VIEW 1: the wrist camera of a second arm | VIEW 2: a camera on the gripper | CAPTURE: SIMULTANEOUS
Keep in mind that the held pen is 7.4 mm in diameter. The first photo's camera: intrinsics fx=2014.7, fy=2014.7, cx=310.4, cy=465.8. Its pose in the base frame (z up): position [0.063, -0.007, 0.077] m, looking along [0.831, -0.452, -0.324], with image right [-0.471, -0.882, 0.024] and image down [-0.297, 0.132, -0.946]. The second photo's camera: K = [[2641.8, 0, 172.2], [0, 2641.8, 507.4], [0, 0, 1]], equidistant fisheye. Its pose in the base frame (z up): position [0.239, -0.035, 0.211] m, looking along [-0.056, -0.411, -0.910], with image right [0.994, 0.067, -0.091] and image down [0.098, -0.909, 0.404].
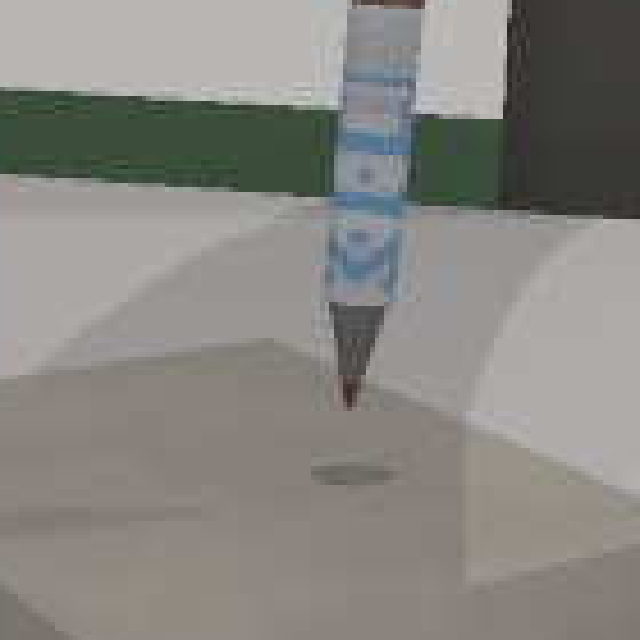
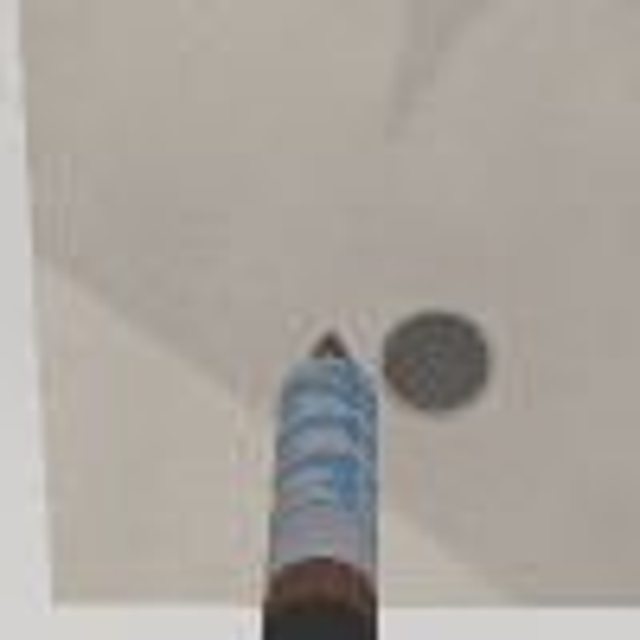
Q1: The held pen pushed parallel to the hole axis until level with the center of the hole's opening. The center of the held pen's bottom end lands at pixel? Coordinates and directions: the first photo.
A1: [345, 503]
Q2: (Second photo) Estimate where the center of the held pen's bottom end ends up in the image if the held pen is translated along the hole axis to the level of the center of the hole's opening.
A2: [335, 291]
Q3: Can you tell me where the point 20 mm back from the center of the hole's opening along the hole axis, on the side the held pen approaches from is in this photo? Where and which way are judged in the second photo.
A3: [437, 457]
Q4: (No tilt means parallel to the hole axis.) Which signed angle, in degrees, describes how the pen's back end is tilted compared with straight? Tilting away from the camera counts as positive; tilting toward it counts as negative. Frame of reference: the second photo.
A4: +5°
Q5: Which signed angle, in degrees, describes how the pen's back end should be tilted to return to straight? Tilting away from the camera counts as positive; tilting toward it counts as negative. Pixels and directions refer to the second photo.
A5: -5°
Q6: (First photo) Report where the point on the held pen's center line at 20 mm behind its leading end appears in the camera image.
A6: [366, 218]
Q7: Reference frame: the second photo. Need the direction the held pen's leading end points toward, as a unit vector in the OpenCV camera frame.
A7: [0.07, -0.48, 0.87]
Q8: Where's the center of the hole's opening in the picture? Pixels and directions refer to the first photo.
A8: [350, 470]
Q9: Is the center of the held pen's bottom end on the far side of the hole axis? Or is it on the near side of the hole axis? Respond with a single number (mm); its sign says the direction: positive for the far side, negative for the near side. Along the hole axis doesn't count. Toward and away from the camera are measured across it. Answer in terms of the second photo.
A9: -6.1
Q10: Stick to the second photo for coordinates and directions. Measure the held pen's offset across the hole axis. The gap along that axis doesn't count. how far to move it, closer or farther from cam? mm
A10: farther, 6.1 mm
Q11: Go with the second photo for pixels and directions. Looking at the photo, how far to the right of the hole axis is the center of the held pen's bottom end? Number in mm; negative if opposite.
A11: -8.7
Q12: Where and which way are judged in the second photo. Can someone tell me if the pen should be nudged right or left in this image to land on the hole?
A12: It should be nudged right.
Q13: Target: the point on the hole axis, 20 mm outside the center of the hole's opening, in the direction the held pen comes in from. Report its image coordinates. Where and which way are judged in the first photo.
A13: [355, 296]
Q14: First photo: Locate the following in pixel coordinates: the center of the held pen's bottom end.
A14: [348, 408]
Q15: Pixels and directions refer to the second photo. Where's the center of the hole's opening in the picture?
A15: [436, 365]
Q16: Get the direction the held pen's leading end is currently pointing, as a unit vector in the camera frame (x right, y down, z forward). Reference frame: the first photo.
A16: [-0.09, 0.96, 0.26]
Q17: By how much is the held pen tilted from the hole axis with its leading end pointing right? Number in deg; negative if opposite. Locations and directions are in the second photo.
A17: -1
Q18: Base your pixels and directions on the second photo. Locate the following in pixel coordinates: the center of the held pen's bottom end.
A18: [330, 335]
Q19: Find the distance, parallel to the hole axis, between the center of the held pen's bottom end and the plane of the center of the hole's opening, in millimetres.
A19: 10.5 mm
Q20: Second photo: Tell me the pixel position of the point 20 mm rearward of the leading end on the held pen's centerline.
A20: [326, 452]
